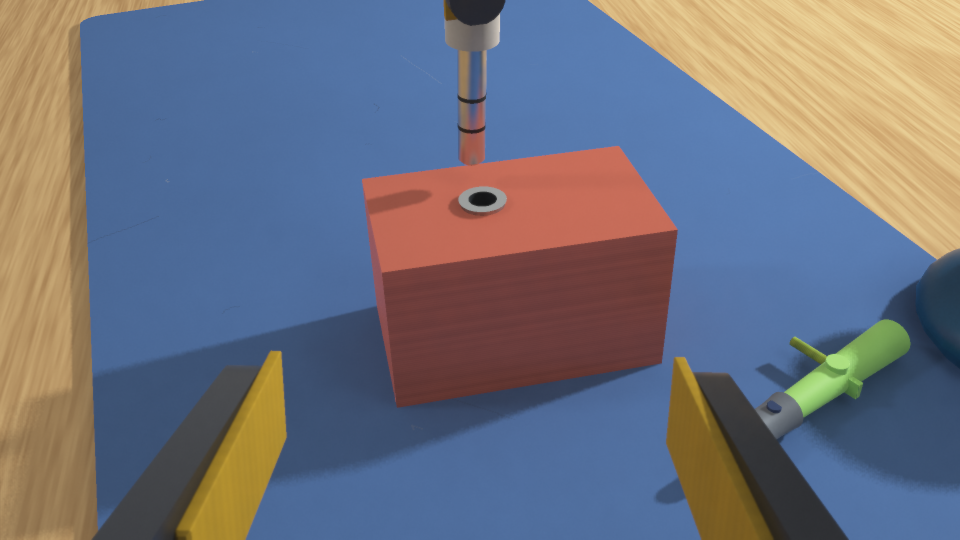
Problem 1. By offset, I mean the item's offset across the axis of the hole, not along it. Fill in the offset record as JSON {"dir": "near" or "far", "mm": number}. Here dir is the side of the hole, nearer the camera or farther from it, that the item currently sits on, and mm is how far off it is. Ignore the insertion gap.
{"dir": "far", "mm": 9.1}

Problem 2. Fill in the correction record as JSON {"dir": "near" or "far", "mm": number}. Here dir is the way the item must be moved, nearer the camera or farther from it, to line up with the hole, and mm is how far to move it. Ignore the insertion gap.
{"dir": "near", "mm": 9.1}

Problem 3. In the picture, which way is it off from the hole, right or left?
left

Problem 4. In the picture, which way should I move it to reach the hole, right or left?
right

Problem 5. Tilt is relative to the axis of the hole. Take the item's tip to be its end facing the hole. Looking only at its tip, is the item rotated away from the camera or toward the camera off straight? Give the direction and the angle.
Away from the camera, 2°

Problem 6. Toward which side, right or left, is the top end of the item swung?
right

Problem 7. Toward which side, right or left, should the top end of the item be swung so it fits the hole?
left
